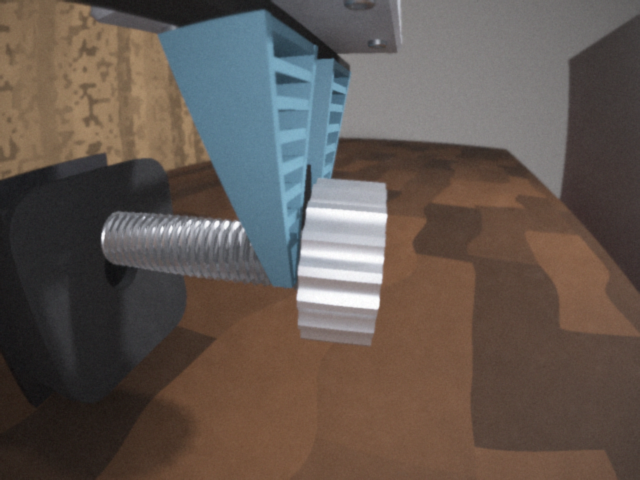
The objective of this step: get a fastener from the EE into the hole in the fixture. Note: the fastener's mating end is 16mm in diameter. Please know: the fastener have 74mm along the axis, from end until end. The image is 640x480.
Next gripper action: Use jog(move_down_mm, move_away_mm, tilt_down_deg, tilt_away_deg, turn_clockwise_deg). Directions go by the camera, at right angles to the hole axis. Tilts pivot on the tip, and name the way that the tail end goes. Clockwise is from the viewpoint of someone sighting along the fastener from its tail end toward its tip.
jog(8.8, 16.7, -1, -7, 0)
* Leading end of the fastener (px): (117, 237)
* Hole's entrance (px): (122, 265)
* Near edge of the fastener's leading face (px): (101, 234)
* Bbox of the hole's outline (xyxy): [104, 241, 138, 290]
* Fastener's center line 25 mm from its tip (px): (187, 245)
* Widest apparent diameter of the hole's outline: 49 px
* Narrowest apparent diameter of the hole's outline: 33 px
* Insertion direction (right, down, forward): [-0.97, -0.07, 0.23]
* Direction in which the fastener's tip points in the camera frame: [-0.99, -0.09, 0.12]
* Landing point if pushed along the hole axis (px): (90, 234)
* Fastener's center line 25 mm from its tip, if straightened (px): (181, 243)
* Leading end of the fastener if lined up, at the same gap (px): (149, 270)
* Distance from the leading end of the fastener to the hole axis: 18.9 mm
